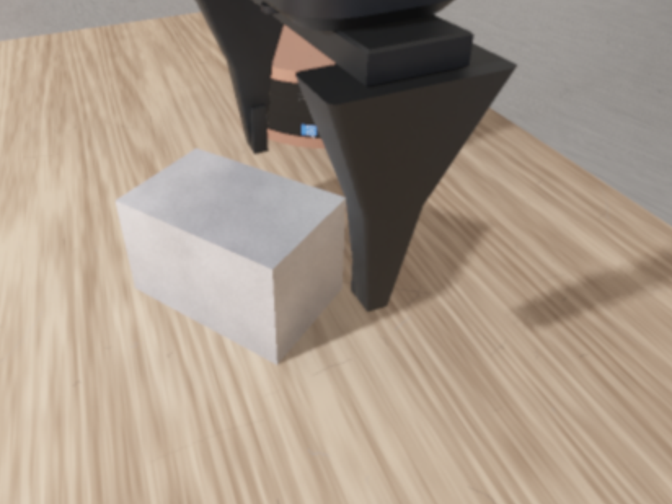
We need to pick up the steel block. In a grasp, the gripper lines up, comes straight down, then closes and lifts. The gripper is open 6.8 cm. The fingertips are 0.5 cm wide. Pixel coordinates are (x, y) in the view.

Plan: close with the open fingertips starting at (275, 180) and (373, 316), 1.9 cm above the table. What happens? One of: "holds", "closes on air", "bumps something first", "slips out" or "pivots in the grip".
slips out
